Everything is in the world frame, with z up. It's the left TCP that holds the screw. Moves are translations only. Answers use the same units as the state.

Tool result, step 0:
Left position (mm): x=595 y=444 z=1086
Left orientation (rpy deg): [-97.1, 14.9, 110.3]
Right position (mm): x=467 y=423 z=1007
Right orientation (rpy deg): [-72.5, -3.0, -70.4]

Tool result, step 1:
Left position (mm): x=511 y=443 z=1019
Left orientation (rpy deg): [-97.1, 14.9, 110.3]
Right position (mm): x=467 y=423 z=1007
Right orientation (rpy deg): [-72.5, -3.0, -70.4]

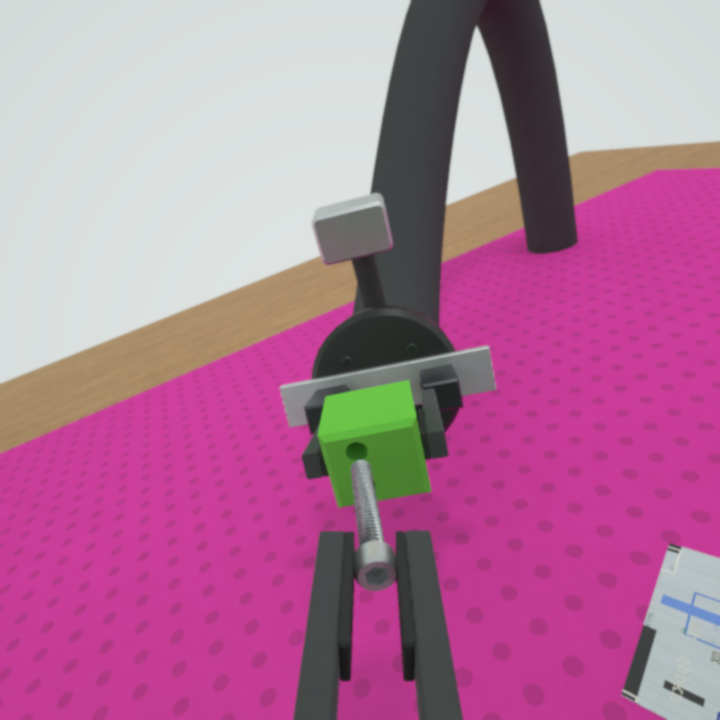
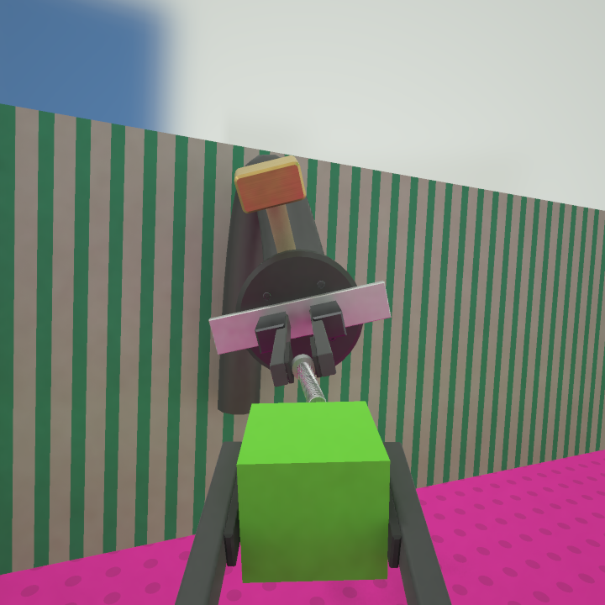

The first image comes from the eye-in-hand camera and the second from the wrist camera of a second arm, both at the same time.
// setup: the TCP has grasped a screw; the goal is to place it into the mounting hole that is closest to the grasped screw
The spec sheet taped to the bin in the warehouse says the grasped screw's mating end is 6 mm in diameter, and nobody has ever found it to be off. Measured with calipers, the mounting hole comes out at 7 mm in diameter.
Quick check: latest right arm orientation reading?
[-72.5, -3.0, -70.4]

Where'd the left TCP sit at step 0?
x=595 y=444 z=1086

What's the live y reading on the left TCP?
443
